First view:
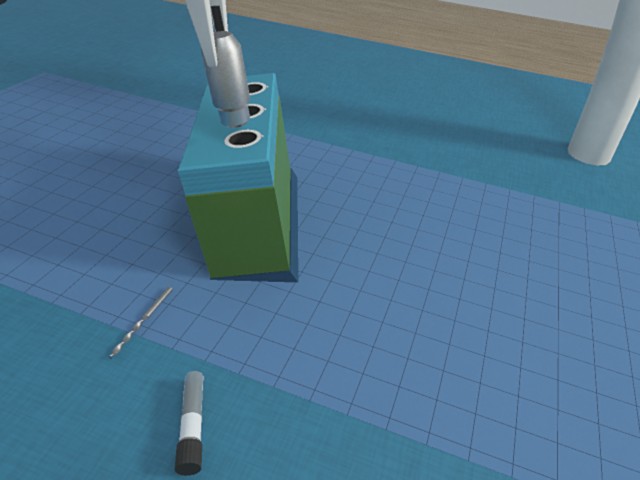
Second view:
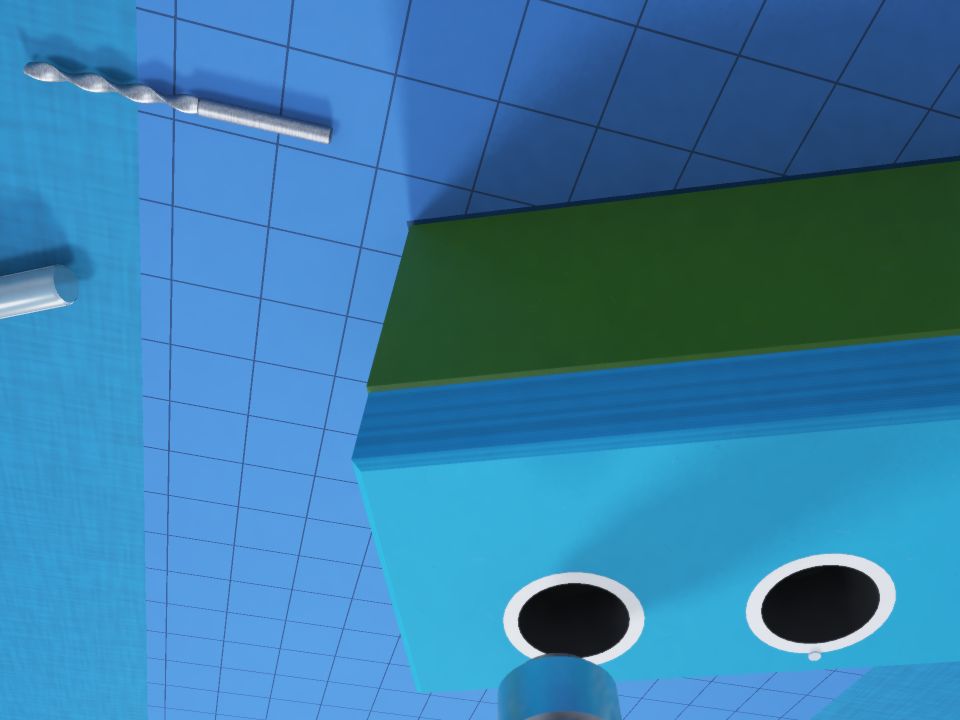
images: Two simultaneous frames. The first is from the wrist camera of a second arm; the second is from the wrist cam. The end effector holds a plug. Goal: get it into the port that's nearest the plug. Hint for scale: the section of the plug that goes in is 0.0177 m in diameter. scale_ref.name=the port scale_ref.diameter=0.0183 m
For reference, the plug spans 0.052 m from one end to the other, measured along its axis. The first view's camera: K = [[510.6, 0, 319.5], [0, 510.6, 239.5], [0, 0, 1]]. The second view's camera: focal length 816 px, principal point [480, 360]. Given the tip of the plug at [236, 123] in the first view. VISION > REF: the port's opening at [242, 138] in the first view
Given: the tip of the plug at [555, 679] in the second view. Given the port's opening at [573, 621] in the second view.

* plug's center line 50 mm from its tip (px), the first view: [218, 38]
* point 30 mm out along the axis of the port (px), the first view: [233, 92]
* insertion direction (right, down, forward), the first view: [0.10, 0.77, 0.63]
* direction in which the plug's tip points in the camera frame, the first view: [0.09, 0.79, 0.60]
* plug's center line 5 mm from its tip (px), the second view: [558, 709]
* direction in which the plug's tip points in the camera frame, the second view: [0.00, -0.53, 0.85]
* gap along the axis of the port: 11.9 mm
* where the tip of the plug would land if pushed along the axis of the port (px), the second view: [552, 616]
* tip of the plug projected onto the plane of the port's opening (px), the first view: [239, 141]
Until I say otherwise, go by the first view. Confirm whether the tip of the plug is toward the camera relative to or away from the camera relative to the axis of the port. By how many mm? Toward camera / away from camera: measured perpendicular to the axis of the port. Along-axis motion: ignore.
toward, 3.0 mm
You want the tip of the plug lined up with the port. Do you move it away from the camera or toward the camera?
away
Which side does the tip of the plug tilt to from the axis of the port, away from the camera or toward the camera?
toward
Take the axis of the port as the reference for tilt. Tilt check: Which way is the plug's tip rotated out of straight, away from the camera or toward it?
The tip is rotated 2° toward the camera.
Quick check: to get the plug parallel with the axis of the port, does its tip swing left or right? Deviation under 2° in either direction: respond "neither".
neither
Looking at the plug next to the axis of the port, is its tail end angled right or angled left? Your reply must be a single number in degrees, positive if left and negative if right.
-1
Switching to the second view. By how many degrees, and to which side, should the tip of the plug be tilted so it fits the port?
2° to the right
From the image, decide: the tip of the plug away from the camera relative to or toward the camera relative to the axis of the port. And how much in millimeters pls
toward, 1.5 mm
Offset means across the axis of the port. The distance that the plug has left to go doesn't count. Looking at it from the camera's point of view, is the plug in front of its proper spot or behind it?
front
